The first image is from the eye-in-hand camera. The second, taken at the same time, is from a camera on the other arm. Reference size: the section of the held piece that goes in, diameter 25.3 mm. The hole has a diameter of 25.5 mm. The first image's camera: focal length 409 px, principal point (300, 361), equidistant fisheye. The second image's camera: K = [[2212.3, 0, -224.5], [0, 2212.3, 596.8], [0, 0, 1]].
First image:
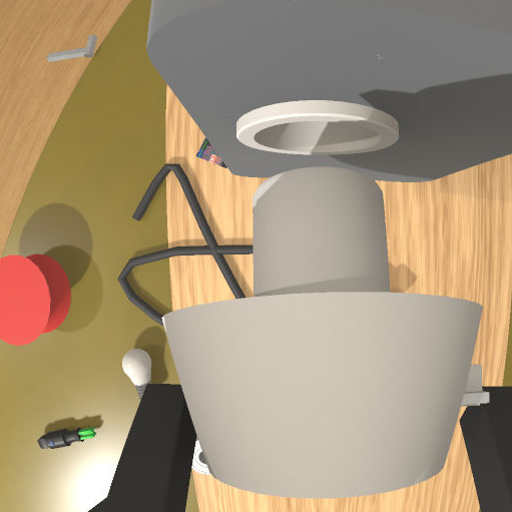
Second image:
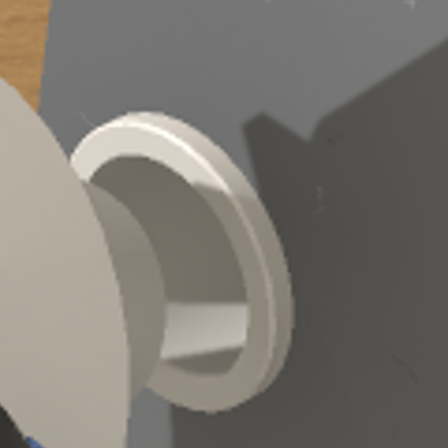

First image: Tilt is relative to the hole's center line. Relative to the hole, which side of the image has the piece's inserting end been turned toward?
Left
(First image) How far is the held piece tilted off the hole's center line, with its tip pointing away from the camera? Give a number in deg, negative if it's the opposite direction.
16
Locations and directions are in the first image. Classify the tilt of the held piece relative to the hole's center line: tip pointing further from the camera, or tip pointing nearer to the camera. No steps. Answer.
further
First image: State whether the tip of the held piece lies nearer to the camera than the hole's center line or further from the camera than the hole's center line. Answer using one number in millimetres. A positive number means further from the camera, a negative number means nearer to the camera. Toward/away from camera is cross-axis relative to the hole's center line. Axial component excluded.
-2.0
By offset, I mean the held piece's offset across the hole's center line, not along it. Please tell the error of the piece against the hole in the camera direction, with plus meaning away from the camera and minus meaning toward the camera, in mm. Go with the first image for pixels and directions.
-2.0 mm
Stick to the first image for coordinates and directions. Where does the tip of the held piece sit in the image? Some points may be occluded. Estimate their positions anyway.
(317, 193)
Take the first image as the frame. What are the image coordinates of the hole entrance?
(317, 138)
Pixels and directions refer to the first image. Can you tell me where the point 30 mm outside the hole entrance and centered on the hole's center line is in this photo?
(316, 283)
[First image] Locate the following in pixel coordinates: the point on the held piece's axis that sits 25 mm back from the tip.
(322, 320)
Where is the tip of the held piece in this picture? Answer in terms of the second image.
(75, 299)
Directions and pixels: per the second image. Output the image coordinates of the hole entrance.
(160, 271)
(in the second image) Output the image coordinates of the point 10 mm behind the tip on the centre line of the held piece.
(6, 315)
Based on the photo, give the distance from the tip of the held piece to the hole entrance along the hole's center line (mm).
11.9
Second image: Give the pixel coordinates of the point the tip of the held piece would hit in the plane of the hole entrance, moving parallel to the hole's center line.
(162, 255)
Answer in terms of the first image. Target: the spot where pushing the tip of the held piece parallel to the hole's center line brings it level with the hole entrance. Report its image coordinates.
(317, 136)
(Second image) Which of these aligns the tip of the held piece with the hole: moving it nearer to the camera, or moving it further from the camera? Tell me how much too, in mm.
1.5 mm further
